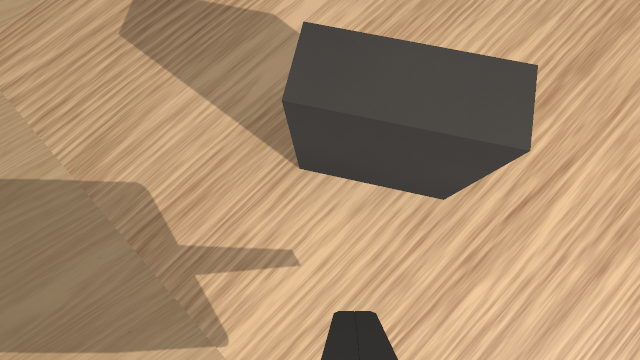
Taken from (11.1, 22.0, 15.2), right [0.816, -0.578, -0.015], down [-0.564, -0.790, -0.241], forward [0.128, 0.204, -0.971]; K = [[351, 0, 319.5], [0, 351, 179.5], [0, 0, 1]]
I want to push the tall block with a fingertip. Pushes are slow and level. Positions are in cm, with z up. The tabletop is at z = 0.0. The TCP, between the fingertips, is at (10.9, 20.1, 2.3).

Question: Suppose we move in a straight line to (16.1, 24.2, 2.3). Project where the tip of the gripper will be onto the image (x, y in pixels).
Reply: (399, 141)

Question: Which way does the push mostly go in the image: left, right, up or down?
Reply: up

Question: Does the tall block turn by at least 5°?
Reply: Yes.

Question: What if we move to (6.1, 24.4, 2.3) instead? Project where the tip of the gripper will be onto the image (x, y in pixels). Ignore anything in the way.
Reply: (172, 292)

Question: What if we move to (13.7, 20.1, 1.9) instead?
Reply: (414, 266)

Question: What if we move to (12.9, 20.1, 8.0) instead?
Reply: (459, 291)

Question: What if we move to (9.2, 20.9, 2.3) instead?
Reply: (301, 325)

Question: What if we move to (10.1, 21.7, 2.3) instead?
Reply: (308, 289)
